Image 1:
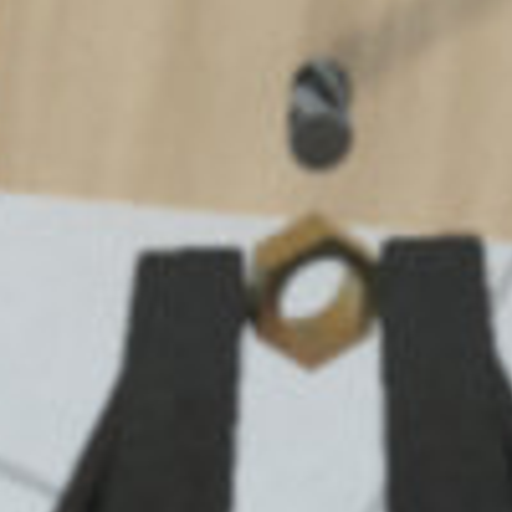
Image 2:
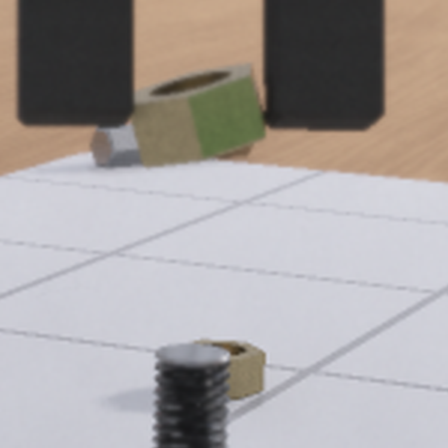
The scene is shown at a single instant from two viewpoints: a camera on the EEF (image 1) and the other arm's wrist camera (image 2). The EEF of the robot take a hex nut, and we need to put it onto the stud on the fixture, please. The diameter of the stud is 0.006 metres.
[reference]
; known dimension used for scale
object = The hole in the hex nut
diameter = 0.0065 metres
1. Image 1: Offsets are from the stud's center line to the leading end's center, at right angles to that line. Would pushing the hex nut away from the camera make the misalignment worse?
Yes

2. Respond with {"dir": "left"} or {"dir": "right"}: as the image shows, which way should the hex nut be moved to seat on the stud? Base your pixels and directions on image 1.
{"dir": "right"}

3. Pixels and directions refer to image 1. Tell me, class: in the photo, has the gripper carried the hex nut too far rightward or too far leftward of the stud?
It has carried it too far leftward.

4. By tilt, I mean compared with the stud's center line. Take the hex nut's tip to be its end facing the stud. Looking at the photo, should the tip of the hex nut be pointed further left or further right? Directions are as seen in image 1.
It should be pointed further right.
